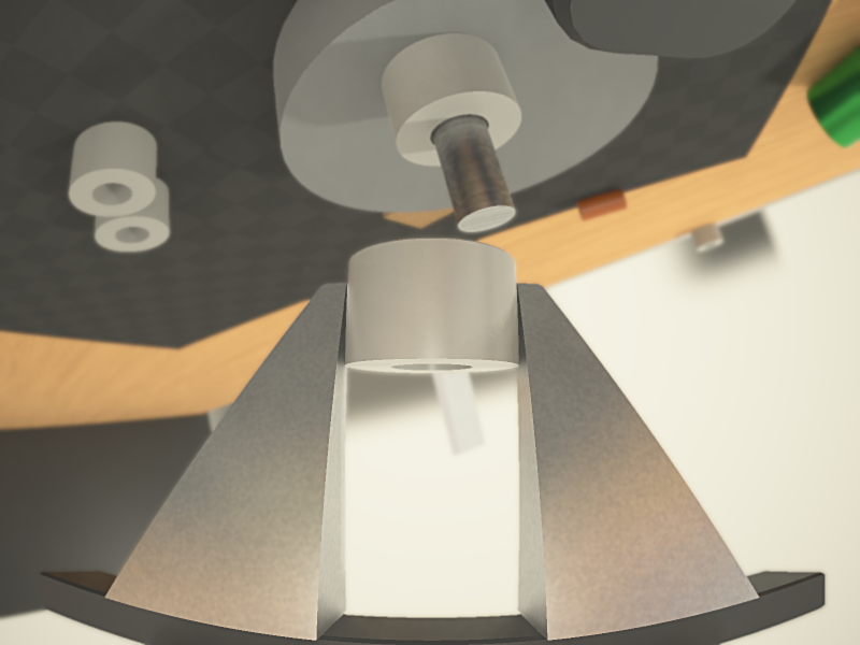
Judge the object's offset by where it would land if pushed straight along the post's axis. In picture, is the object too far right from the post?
No
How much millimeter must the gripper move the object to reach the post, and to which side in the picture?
11 mm to the right
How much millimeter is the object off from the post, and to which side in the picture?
11 mm to the left
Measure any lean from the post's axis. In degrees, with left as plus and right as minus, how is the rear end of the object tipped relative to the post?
+13°
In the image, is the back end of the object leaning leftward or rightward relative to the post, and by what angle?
Leftward, 13°
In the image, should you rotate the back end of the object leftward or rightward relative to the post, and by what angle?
Rightward, 13°
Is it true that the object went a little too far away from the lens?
No
